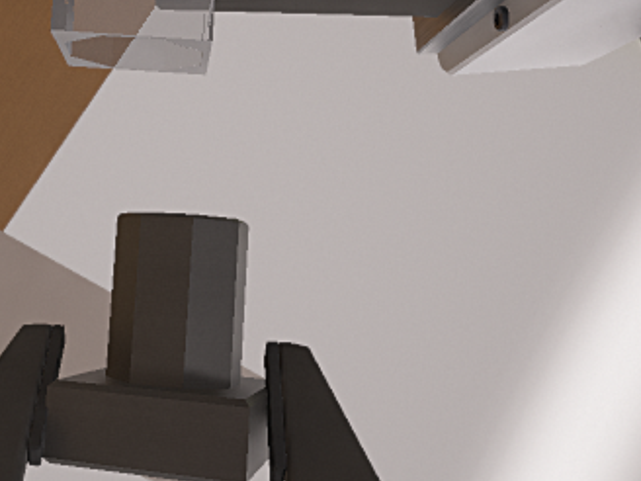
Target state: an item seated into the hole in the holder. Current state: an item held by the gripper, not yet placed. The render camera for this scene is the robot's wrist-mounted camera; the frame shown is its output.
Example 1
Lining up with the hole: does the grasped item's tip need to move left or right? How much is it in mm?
11 mm left
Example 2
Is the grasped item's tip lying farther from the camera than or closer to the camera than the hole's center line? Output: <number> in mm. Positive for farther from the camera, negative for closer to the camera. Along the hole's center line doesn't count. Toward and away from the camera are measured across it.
-5
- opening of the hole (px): (134, 54)
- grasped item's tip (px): (183, 217)
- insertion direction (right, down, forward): [0.07, -0.99, 0.12]
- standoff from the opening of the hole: 29 mm
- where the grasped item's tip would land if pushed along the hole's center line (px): (195, 52)
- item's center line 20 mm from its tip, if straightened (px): (175, 336)
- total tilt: 1°
